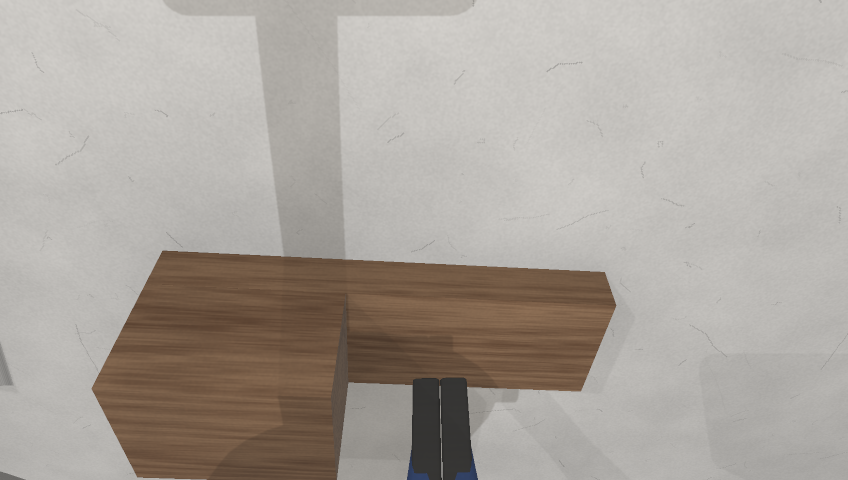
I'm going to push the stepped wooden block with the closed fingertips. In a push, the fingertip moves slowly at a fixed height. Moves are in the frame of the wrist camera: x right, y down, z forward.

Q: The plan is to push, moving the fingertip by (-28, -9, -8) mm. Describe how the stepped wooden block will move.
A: It slides, and turns counterclockwise by about 10° (seen from above).

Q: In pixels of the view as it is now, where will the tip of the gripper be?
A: (318, 358)

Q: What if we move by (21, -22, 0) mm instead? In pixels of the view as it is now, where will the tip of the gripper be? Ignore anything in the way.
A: (525, 296)

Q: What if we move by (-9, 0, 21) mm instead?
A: (403, 369)

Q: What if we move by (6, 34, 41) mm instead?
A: (455, 464)

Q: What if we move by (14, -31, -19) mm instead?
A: (508, 263)
